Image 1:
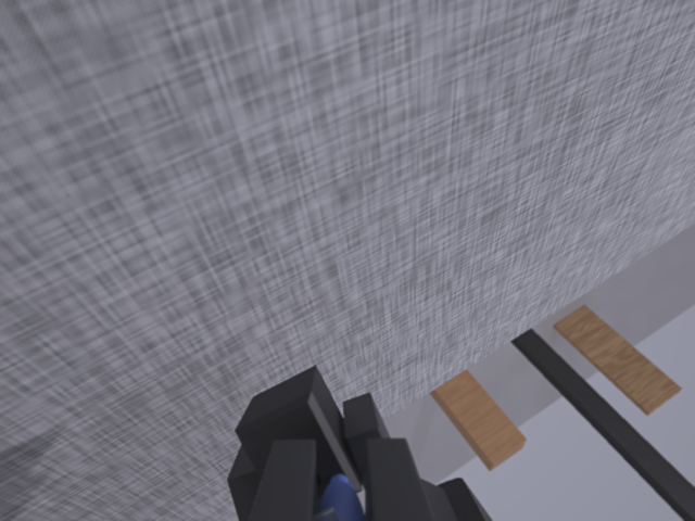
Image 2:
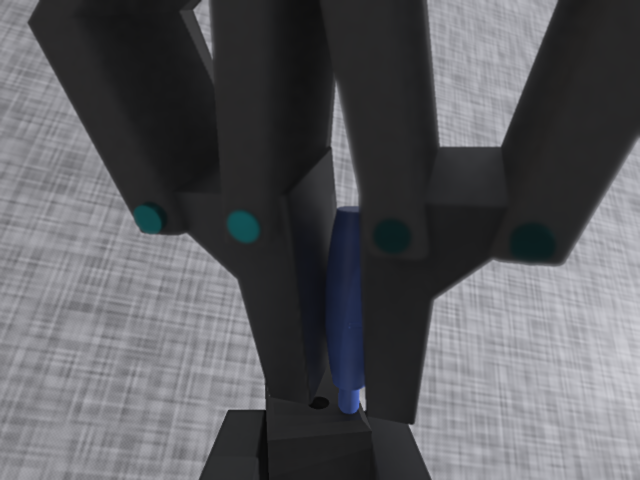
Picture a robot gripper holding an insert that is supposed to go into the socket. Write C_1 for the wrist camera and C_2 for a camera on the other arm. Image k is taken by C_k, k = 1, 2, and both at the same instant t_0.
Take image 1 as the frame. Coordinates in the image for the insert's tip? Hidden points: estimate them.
(339,481)

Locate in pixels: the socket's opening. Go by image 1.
(310,480)

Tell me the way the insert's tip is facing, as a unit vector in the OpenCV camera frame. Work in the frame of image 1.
[-0.02, -0.03, 1.00]

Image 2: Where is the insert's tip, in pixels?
(348,408)

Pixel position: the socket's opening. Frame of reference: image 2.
(318,402)

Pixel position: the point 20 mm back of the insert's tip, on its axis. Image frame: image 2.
(352,308)

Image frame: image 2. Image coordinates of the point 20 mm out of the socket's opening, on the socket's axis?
(318,305)

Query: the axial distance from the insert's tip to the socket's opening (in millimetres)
0.2

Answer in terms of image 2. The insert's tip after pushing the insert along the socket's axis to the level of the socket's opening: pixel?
(348,409)

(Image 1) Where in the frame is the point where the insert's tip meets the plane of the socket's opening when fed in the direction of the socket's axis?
(339,481)

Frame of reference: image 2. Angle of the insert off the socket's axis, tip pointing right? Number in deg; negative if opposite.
-1
